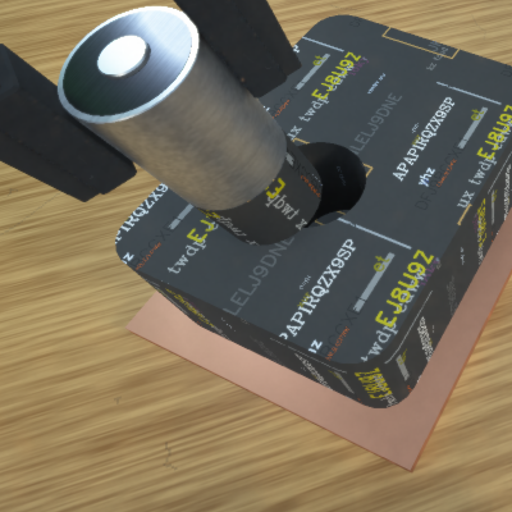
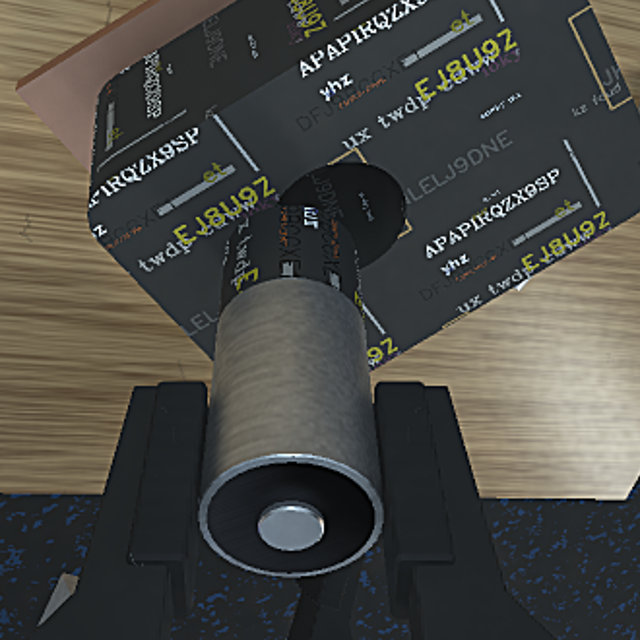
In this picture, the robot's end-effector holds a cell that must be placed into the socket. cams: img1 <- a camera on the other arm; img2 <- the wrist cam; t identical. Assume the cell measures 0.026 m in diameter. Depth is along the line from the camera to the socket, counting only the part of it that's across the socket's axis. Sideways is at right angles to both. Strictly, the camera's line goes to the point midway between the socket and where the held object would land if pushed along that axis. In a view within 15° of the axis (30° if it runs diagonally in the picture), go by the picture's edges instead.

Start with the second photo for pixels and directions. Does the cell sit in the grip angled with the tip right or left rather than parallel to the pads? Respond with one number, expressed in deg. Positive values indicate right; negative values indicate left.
0
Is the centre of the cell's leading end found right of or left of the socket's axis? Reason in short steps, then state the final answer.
Tip at [290, 256], socket at [339, 220]
Gap along the axis ≈ 4.7 mm
Pushed straight in, it lands at [286, 240]
Its miss has a component of 55.9 px left
Scale that way ≈ 4.93 px/mm
Offset = 55.9 / 4.93 = 11.3 mm
=> Left
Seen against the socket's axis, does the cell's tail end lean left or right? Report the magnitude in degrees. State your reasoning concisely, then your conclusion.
Tip at [290, 256]
50 mm back along its center line: [290, 520]
If it were straight, that would be at [357, 512]
The difference has a component of 65.9 px left
At about 7.29 px/mm, that's 65.9 / 7.29 = 9.0 mm
Its tail end leans asin(9.0 / 50) = 10° that way, so its tip points right
=> Left, 10°
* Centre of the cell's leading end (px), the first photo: [273, 199]
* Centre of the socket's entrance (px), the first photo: [312, 182]
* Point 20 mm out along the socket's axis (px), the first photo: [289, 131]
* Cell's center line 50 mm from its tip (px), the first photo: [127, 60]
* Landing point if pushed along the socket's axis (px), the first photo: [279, 210]
